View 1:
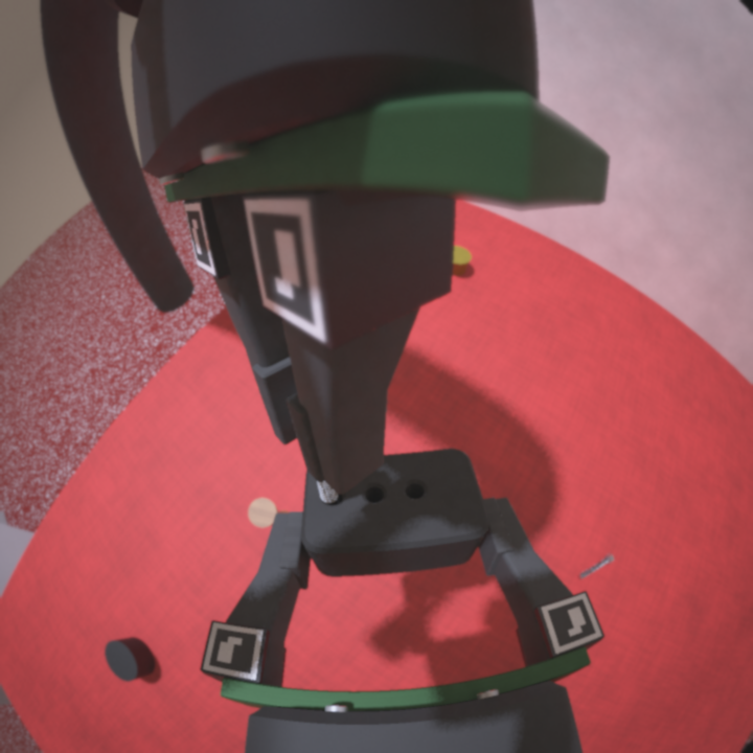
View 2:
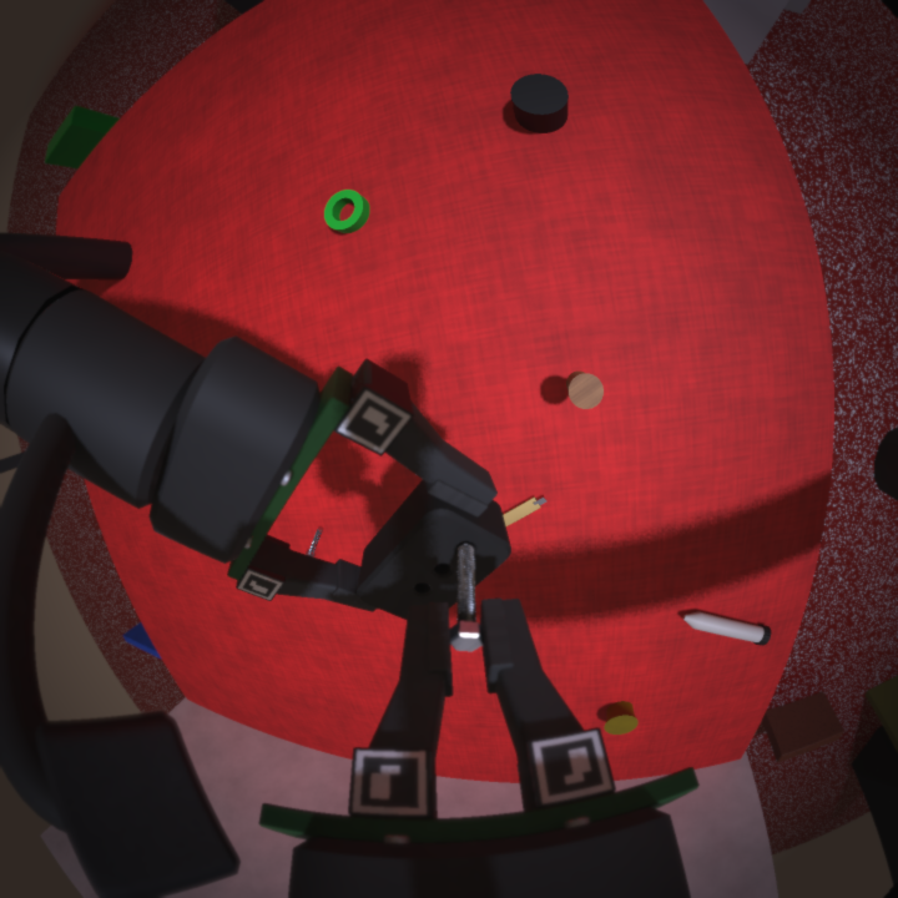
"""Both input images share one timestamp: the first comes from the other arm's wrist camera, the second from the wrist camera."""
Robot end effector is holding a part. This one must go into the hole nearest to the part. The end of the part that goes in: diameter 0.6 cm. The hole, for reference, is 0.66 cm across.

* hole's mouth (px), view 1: (333, 495)
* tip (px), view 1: (329, 495)
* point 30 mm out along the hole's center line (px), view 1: (319, 437)
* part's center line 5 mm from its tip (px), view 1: (327, 488)
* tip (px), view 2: (465, 549)
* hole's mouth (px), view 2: (465, 549)
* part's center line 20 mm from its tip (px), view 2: (466, 591)
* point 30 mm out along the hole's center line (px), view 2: (472, 614)
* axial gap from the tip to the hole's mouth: 1.5 mm
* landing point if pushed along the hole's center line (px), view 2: (465, 546)
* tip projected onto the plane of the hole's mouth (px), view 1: (329, 498)
